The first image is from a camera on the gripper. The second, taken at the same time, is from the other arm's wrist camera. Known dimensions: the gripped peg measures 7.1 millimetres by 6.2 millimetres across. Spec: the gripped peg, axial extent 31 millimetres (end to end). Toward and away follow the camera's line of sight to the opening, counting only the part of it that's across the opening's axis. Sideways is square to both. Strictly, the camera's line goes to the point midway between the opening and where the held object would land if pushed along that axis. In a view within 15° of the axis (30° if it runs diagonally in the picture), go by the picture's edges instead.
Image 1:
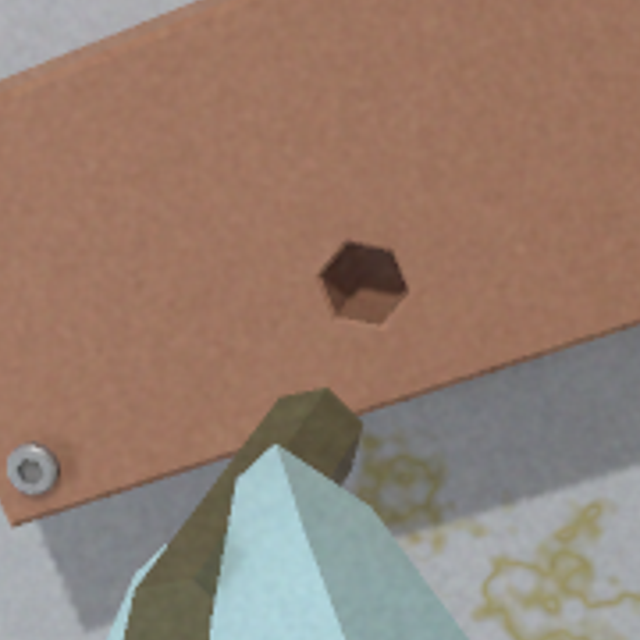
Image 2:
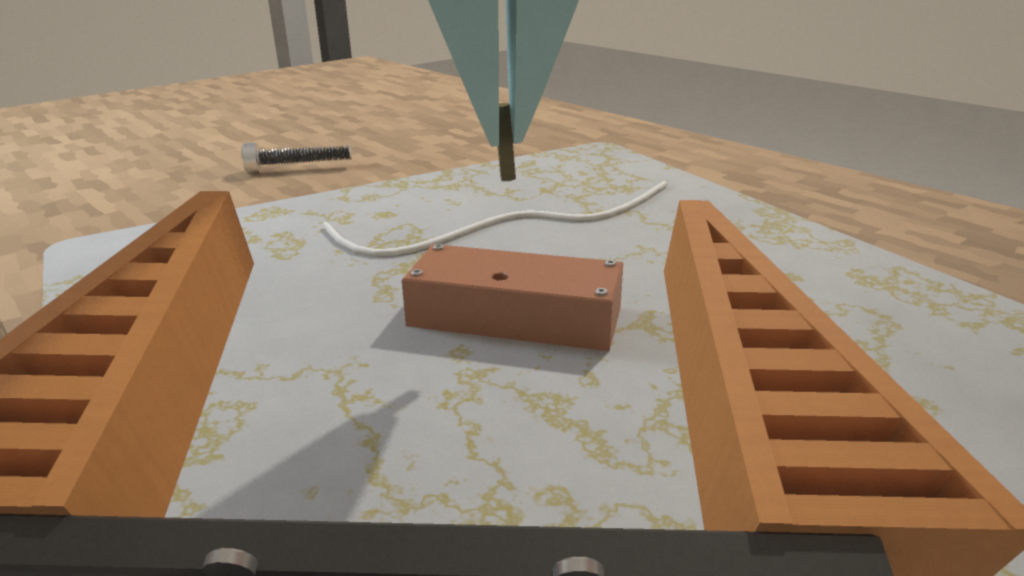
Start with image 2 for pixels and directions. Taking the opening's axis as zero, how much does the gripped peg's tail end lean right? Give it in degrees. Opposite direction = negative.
-4
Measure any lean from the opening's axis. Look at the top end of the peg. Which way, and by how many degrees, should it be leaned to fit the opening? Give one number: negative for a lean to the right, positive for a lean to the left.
-4°
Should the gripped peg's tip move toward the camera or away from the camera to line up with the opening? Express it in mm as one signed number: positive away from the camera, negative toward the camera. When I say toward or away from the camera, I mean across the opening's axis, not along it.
0
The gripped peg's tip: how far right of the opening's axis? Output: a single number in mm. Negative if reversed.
4
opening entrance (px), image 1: (364, 285)
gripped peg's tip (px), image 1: (315, 433)
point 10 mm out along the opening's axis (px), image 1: (346, 317)
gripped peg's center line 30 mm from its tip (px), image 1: (185, 625)
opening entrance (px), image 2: (499, 276)
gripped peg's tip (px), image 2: (508, 179)
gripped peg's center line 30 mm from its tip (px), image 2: (501, 107)
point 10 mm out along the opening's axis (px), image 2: (499, 256)
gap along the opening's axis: 46 mm
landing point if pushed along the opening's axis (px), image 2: (509, 276)
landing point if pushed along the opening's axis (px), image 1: (404, 260)
